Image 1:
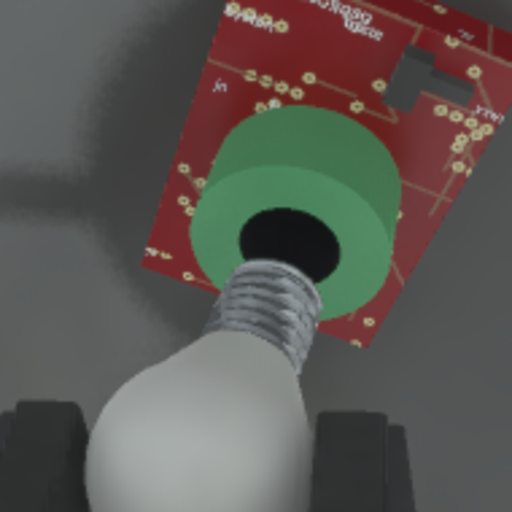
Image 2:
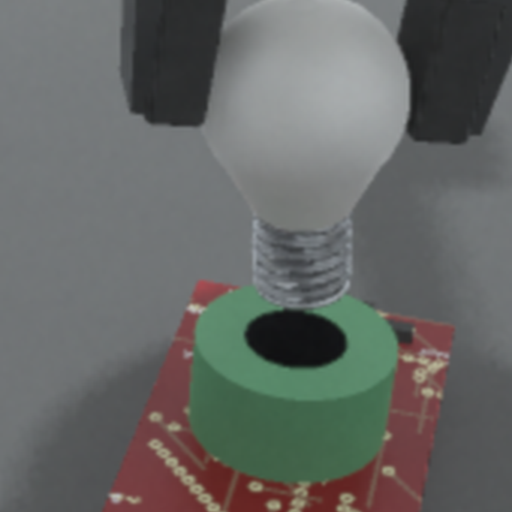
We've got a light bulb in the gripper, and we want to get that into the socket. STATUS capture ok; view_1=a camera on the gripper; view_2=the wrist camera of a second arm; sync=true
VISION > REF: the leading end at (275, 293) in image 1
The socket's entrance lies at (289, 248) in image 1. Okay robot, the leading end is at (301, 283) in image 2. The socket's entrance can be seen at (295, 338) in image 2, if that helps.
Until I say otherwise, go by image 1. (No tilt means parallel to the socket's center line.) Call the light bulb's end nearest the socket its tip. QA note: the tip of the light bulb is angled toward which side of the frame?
Right
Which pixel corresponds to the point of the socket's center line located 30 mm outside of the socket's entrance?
(237, 437)
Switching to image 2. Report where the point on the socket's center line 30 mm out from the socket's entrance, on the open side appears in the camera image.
(321, 128)
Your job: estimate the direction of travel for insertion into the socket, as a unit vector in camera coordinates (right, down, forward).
[0.01, 0.82, 0.57]
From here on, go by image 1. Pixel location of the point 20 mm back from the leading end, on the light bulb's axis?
(221, 425)
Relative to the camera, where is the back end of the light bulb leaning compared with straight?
Away from the camera
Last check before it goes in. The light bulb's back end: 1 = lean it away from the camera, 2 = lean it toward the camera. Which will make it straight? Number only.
2
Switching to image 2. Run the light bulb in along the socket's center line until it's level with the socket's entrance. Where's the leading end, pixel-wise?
(294, 338)
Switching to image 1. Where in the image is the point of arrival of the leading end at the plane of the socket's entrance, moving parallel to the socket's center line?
(288, 248)
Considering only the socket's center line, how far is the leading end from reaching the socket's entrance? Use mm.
8.3 mm
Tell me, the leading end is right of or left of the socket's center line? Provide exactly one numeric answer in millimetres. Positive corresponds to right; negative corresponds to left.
-0.1
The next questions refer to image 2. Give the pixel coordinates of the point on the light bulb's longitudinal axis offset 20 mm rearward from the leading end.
(302, 144)
